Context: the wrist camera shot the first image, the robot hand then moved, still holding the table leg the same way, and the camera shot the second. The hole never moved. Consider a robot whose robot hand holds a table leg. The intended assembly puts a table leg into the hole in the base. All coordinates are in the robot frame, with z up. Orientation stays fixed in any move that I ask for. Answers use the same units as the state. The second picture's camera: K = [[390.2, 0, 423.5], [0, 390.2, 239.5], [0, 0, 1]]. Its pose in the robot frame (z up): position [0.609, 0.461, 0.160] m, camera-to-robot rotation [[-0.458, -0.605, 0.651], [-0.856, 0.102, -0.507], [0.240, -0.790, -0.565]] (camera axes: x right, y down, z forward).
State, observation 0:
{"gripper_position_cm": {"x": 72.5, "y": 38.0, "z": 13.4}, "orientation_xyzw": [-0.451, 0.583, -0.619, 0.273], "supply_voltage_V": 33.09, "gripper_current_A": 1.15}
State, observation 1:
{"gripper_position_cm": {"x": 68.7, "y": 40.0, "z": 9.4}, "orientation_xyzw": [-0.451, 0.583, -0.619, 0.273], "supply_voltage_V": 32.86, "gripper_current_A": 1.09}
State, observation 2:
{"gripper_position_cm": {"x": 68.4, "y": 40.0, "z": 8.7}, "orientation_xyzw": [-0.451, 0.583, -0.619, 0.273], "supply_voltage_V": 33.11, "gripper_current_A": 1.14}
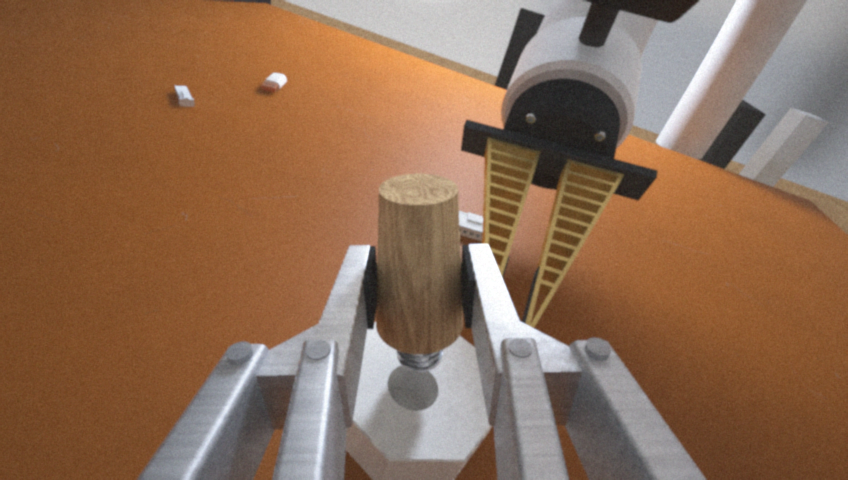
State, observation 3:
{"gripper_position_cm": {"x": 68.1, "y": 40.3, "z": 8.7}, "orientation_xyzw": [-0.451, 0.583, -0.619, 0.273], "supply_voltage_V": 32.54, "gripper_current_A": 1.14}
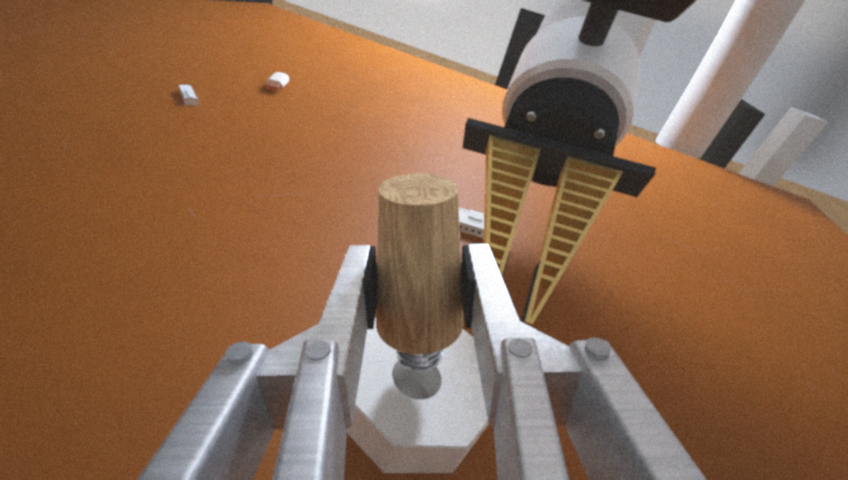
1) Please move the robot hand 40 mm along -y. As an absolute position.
{"x": 68.1, "y": 36.3, "z": 8.7}
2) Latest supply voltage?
32.54 V
